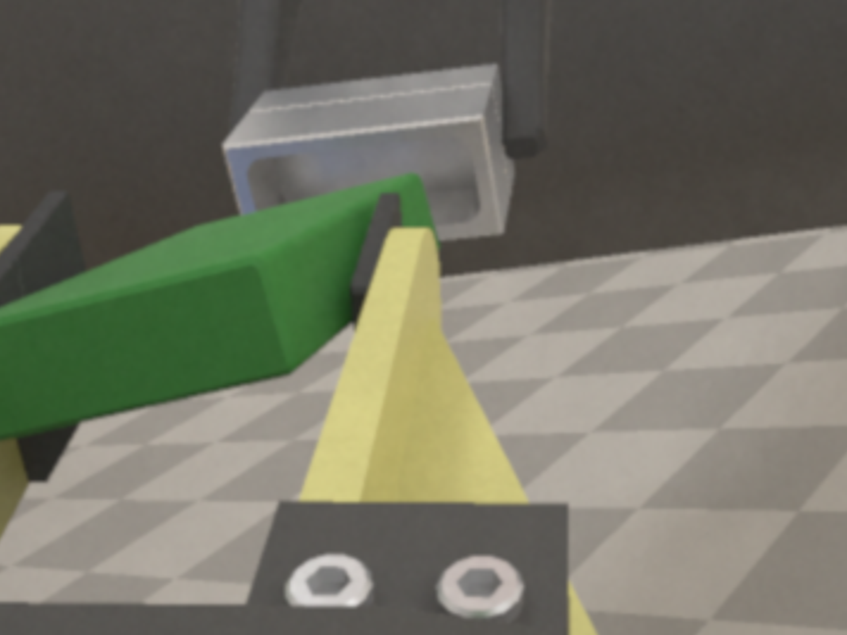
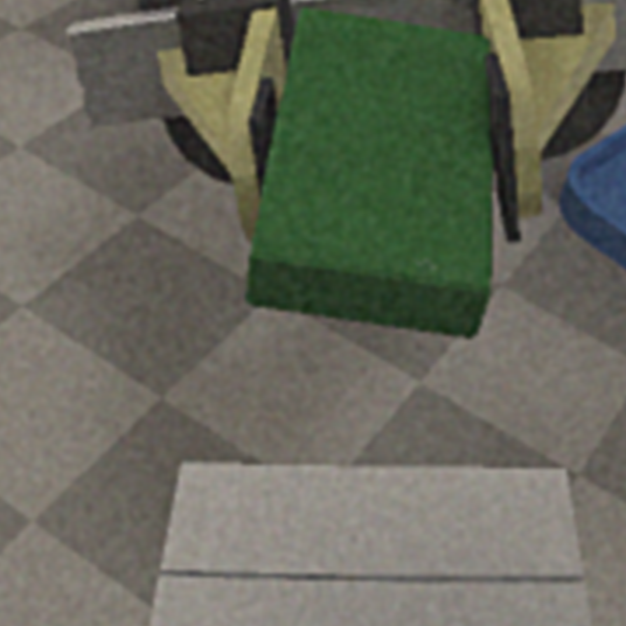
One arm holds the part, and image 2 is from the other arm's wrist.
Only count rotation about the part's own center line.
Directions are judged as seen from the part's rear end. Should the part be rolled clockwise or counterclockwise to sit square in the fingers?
Clockwise
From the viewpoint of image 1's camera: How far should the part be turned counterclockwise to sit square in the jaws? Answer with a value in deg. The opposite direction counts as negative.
-15
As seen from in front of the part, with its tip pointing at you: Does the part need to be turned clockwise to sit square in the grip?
No
